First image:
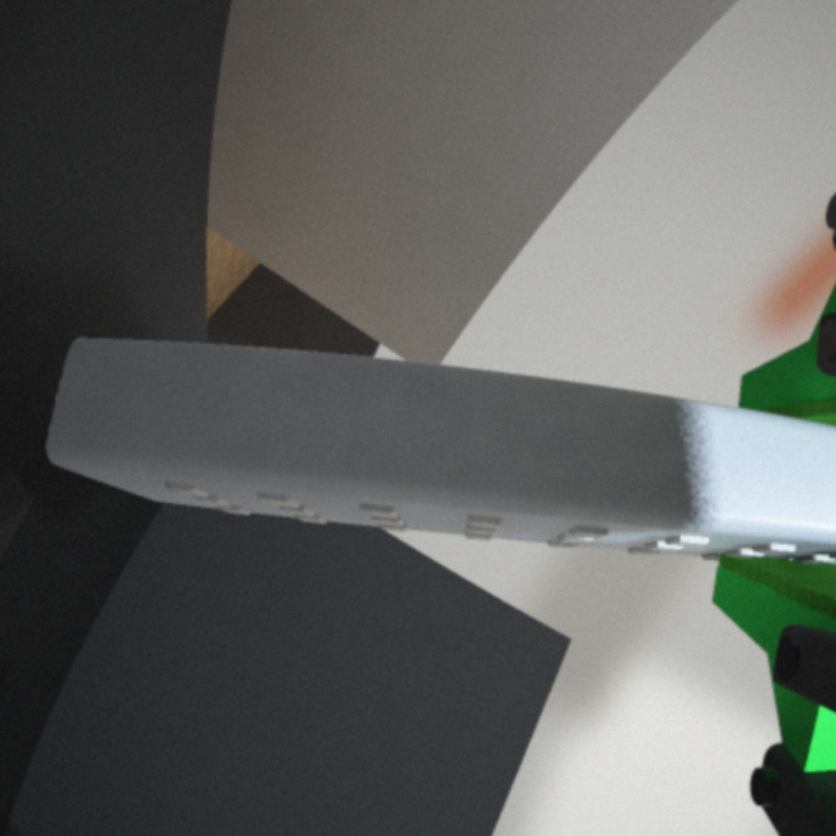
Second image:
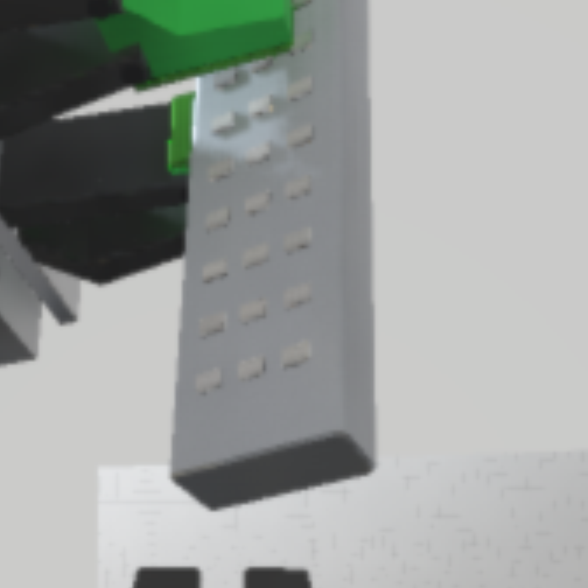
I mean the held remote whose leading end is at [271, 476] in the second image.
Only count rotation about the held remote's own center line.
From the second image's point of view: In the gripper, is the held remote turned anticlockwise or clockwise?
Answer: anticlockwise

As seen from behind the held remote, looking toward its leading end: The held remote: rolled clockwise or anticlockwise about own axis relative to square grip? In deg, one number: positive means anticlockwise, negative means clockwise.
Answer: -12.4

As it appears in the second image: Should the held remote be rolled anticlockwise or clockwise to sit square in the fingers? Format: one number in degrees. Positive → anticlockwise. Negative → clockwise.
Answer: -12.4

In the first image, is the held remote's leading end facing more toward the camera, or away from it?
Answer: away

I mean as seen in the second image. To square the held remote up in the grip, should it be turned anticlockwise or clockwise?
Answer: clockwise
